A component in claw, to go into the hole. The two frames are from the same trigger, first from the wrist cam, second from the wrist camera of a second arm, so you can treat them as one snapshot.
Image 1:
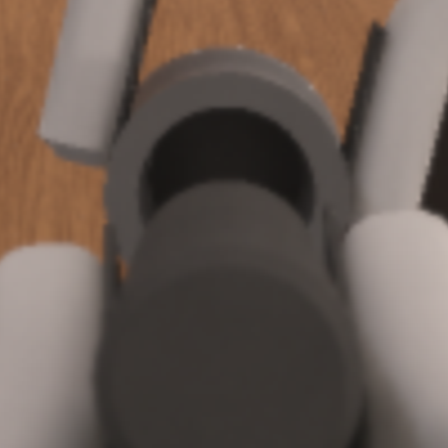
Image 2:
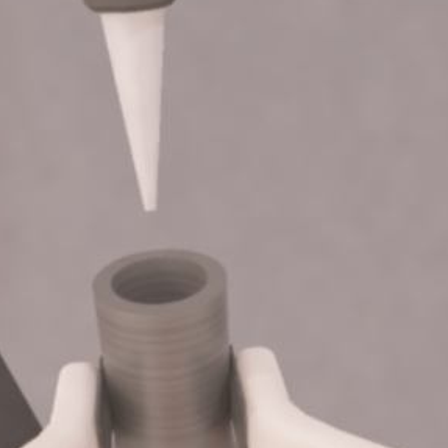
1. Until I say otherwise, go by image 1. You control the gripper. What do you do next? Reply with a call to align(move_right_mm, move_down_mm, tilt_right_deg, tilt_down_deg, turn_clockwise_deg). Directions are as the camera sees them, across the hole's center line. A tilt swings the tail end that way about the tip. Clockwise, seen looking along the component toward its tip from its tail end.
align(0.1, -2.5, 0, 0, 0)
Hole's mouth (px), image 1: (226, 195)
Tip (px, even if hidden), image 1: (225, 233)
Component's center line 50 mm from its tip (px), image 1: (227, 305)
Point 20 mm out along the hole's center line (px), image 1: (227, 212)
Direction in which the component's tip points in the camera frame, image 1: [-0.01, -0.06, 1.00]
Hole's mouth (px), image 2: (159, 279)
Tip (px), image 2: (150, 208)
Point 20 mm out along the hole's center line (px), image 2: (149, 164)
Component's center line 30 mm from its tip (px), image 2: (132, 6)
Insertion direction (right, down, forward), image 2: [0.07, 0.82, 0.56]
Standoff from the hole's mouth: 11.8 mm
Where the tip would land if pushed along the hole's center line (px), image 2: (156, 272)
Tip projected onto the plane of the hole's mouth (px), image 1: (225, 222)
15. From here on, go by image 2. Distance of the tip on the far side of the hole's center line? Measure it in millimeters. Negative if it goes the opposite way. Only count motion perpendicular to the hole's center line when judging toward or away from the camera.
2.5
